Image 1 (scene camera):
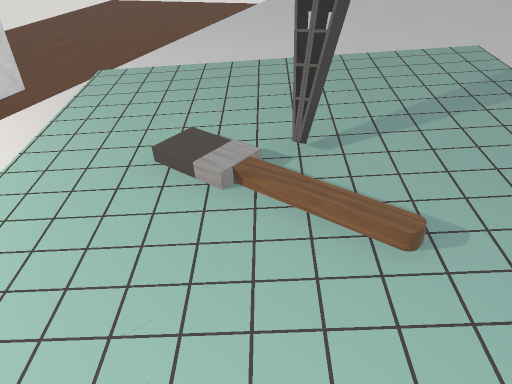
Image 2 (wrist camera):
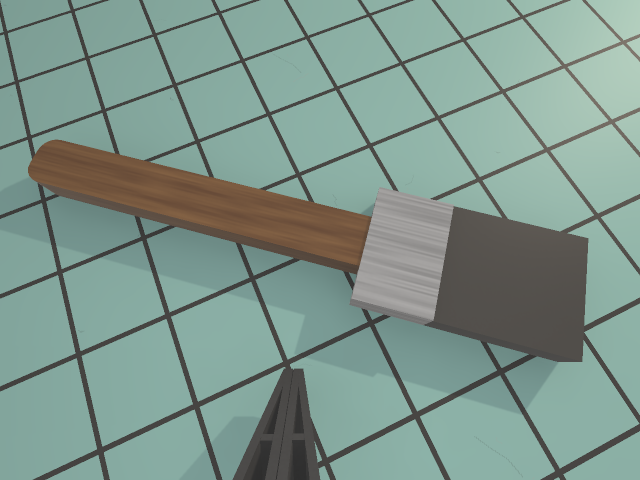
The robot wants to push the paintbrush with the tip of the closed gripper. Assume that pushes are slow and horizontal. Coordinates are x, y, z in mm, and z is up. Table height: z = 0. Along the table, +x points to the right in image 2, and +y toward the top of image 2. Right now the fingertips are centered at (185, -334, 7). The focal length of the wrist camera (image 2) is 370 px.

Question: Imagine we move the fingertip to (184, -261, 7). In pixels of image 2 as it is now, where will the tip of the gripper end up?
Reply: (297, 180)

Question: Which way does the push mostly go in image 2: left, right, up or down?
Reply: up

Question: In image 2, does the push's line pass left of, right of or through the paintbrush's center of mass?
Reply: Left of it

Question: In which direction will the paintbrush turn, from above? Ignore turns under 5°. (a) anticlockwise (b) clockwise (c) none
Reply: b

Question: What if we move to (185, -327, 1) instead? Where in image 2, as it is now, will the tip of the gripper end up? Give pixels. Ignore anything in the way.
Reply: (296, 367)
